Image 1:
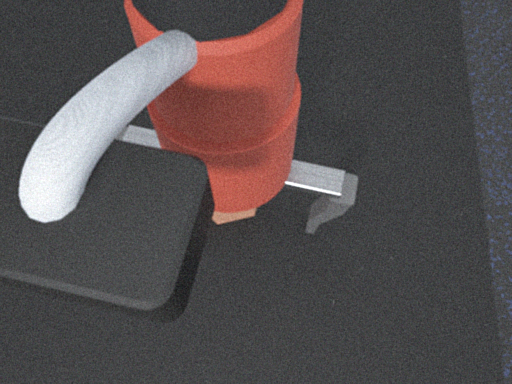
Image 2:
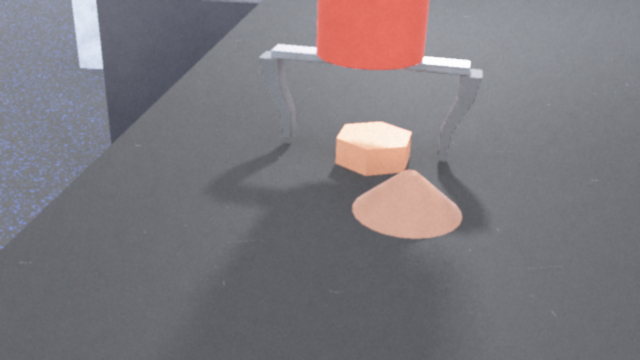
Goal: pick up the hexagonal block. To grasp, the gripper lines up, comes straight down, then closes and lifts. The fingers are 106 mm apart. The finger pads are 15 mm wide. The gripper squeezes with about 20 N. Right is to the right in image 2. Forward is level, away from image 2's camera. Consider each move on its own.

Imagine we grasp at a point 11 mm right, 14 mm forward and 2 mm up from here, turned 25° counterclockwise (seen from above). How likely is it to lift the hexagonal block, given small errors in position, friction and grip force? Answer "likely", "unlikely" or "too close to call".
unlikely

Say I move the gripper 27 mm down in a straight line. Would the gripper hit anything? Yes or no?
Yes

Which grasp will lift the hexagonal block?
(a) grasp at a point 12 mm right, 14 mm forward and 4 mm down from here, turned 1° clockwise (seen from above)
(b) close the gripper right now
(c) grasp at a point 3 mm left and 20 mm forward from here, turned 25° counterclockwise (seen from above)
(b)
